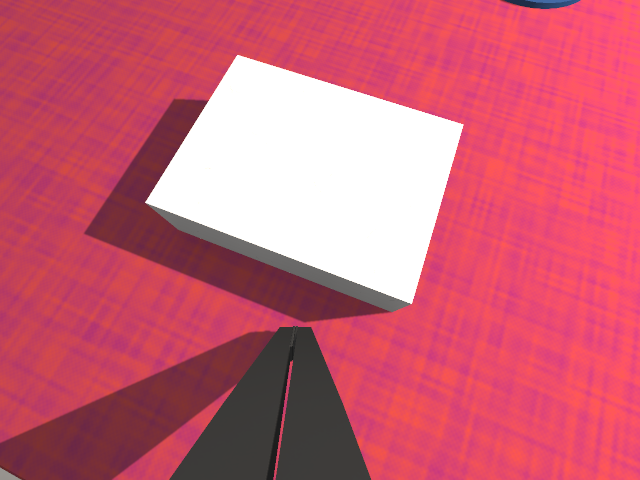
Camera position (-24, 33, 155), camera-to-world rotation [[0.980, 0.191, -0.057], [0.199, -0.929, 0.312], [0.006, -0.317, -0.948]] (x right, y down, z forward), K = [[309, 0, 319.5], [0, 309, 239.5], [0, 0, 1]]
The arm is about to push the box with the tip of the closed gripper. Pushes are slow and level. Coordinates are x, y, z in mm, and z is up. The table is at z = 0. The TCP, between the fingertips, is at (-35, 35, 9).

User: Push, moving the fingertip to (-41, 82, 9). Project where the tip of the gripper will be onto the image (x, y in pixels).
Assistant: (305, 234)

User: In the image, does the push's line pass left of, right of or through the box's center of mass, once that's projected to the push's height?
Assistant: Through it

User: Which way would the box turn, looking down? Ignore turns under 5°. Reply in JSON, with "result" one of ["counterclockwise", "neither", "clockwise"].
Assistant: {"result": "neither"}
